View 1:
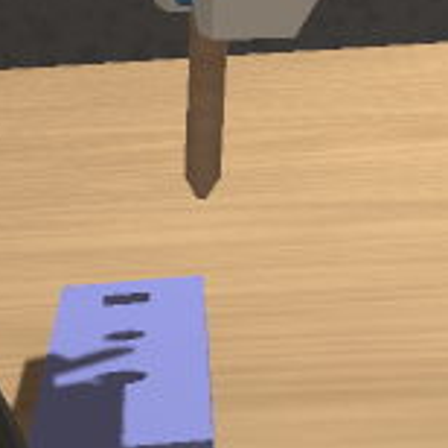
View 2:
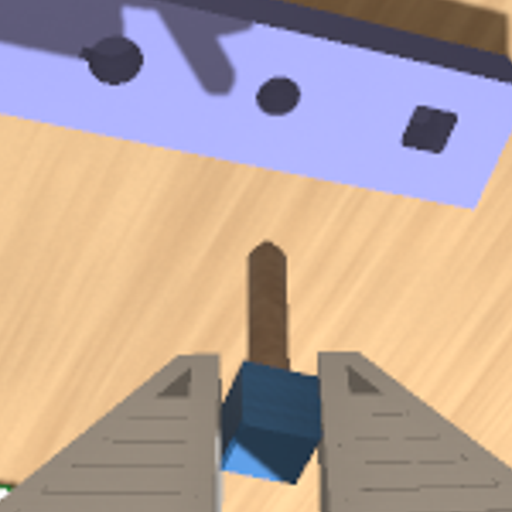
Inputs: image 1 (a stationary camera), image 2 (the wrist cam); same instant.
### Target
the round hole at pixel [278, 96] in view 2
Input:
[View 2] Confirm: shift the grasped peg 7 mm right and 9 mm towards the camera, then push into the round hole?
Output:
Not yet. Tilt the grasped peg's rear end 10 degrees right and 2 degrees towards the camera, pivoting on its leading end. Then make that move, and slide it straight in.

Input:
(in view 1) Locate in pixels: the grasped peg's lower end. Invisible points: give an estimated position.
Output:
(201, 197)

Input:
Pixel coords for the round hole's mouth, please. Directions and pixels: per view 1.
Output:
(122, 335)

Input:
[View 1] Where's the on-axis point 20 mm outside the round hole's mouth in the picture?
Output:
(106, 180)

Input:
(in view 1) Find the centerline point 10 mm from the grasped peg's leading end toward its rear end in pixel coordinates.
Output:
(205, 119)

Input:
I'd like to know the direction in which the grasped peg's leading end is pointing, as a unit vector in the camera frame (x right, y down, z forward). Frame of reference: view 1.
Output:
[-0.06, 0.90, 0.44]

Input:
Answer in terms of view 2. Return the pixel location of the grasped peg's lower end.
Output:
(266, 244)

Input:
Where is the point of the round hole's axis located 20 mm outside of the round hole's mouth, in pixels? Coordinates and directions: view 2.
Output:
(308, 180)

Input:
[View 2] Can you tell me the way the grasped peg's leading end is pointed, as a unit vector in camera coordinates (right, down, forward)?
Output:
[-0.02, -0.56, 0.83]

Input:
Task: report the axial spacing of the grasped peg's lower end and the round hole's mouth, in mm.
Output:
17

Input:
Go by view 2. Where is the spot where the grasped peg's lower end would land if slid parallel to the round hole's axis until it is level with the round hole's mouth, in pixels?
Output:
(245, 169)

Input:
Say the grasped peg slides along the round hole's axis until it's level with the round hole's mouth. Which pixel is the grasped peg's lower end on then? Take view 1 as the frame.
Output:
(212, 329)
